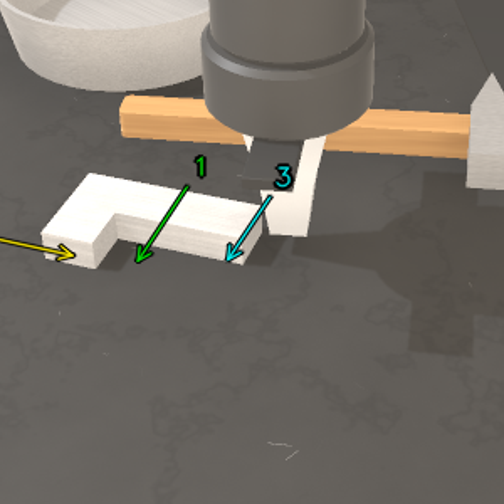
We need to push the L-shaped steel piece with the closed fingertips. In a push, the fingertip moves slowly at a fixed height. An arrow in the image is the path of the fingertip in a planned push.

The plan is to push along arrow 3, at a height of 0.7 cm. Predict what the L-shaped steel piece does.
It slides, and turns clockwise by about 35° (seen from above).
